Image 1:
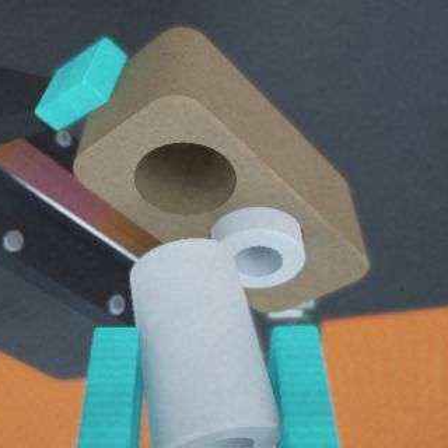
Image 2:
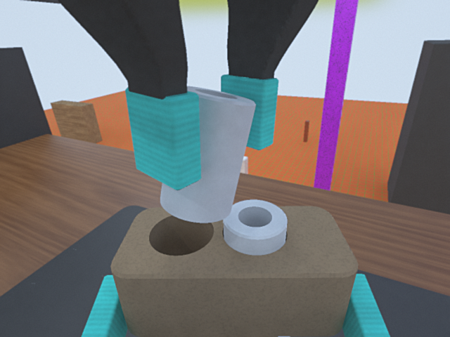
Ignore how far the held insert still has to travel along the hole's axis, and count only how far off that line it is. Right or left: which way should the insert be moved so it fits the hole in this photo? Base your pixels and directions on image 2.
left
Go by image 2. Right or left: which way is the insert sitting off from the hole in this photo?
right
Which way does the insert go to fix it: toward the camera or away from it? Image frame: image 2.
Away from the camera, 6.0 mm.
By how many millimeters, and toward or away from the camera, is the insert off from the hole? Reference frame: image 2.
6.0 mm toward the camera.
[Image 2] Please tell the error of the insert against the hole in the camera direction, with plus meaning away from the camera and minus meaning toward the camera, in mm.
-6.0 mm
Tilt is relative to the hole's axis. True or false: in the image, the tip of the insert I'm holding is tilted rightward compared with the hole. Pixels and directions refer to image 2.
False
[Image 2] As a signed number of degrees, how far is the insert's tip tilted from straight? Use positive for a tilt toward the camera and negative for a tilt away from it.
+4°
